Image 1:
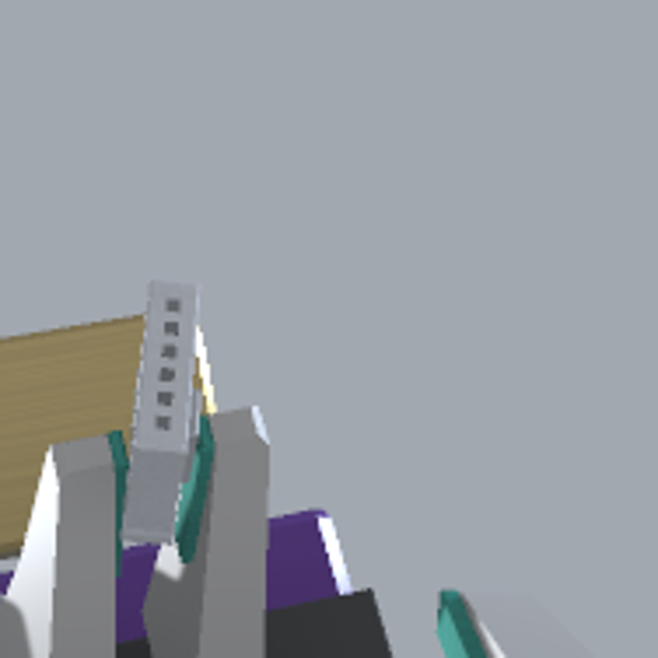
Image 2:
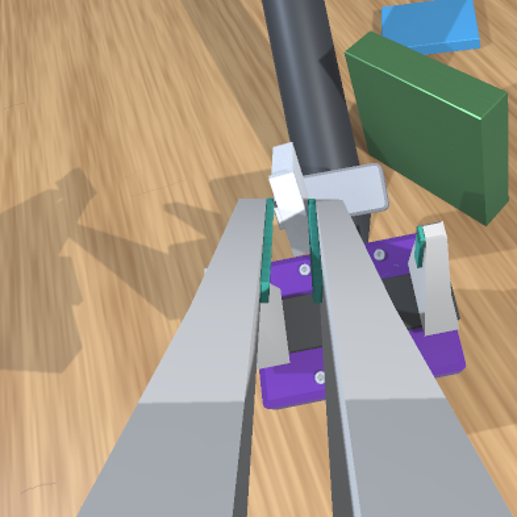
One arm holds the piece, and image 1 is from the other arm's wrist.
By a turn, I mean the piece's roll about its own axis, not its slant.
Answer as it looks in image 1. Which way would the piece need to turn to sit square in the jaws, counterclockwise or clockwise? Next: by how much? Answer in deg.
Counterclockwise, 17.6 degrees
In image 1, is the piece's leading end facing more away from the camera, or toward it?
Toward
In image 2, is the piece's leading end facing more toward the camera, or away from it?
Away
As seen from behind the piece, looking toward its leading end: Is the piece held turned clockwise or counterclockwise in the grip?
Counterclockwise
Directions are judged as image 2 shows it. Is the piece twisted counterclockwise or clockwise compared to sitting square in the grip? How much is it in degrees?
Counterclockwise, 17.6 degrees
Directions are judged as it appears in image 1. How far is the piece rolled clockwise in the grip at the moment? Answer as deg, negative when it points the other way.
+17.6
